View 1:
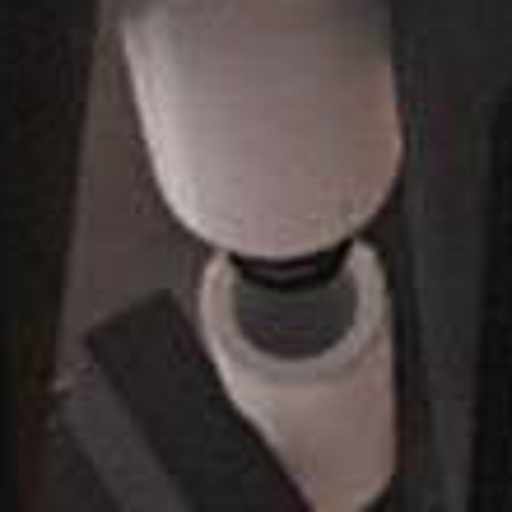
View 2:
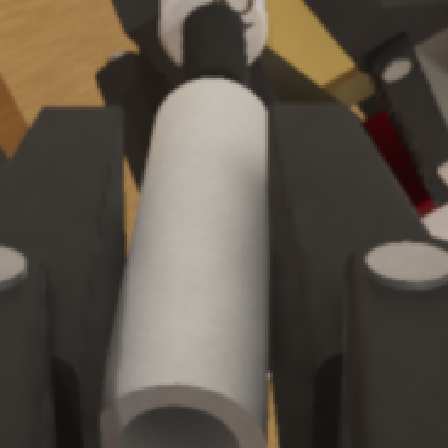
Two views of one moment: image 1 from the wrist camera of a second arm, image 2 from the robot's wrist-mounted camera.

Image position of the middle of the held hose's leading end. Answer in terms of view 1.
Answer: [294, 299]

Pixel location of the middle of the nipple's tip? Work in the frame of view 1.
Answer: [291, 255]

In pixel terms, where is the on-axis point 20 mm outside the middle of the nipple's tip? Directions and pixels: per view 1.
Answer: [307, 377]

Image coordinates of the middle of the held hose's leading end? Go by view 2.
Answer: [213, 130]

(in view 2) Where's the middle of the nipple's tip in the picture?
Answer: [215, 91]

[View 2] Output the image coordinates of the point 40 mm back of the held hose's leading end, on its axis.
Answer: [183, 403]

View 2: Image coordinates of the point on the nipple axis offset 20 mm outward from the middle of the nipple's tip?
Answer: [219, 204]

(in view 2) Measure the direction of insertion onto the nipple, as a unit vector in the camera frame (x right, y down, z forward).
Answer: [0.00, -0.46, 0.89]

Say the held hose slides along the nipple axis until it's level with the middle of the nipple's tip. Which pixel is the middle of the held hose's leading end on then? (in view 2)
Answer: [211, 81]

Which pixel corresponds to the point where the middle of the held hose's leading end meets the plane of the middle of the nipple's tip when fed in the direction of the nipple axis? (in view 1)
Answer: [285, 236]

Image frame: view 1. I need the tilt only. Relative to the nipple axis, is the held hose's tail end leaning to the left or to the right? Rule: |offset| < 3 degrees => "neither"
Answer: neither

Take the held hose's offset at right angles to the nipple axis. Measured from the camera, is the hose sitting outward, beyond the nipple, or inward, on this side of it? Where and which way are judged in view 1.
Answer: Outward

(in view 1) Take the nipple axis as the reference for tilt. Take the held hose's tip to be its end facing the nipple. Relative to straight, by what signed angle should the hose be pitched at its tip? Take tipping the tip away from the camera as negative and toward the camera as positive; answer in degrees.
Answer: -6°

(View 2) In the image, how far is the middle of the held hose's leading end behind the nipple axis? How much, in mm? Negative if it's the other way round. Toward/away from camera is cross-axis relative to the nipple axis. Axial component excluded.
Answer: -1.2

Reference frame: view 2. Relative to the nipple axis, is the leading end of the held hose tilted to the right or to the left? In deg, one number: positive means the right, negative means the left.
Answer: 3

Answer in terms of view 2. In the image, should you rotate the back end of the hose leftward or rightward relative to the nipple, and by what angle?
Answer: Rightward, 3°
